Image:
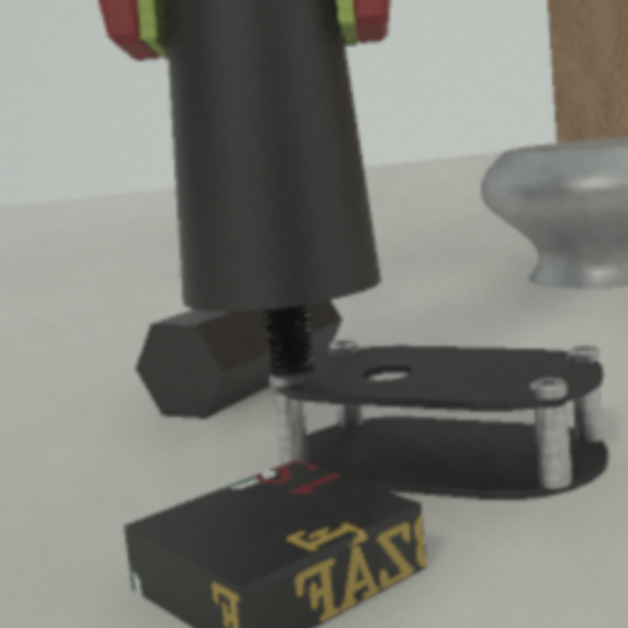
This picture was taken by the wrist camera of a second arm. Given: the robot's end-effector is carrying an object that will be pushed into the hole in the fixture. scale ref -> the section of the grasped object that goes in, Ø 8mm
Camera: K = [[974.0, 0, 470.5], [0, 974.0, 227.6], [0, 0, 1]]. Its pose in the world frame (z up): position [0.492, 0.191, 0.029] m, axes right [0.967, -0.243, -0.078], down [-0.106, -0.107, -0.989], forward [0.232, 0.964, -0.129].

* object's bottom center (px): [292, 372]
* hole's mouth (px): [387, 372]
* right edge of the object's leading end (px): [315, 369]
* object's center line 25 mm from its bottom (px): [276, 226]
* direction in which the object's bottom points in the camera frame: [0.08, 0.99, 0.12]
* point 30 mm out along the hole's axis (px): [371, 200]
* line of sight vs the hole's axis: 75°
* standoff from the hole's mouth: 2.3 mm
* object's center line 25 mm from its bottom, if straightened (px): [277, 226]
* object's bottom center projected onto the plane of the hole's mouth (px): [294, 385]
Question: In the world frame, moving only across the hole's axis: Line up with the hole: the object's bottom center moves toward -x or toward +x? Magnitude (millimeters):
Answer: 16.1 mm +x
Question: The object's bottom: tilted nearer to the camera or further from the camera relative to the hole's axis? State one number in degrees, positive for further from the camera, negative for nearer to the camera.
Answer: -1
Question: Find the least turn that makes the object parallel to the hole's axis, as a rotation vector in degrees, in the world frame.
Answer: [1, 0, 0]
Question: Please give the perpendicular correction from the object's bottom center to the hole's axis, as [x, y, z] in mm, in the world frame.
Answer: [16.1, -0.1, 0.0]
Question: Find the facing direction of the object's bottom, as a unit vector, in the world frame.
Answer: [0.00, -0.01, -1.00]
